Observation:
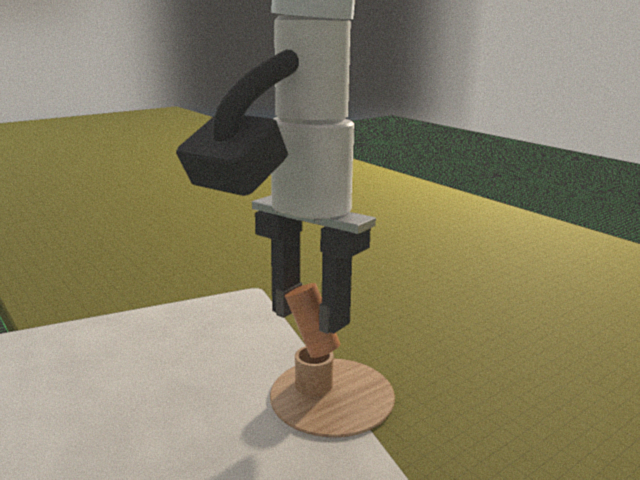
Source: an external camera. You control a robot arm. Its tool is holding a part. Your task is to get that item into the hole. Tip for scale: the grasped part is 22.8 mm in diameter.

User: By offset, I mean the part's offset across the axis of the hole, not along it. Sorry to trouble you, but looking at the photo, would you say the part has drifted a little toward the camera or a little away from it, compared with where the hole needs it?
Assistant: toward
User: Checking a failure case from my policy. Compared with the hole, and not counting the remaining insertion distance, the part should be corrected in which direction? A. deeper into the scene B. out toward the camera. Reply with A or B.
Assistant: A
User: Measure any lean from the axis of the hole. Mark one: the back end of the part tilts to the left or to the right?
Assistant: left
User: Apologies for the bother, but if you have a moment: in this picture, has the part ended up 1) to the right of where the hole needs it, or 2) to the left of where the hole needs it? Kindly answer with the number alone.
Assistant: 1
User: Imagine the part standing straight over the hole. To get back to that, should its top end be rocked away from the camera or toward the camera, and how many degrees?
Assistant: Toward the camera, 15 degrees.
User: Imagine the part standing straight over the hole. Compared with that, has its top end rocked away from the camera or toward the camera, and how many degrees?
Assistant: Away from the camera, 15 degrees.
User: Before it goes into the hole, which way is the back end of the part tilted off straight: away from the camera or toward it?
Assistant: The back end is tilted 15° away from the camera.
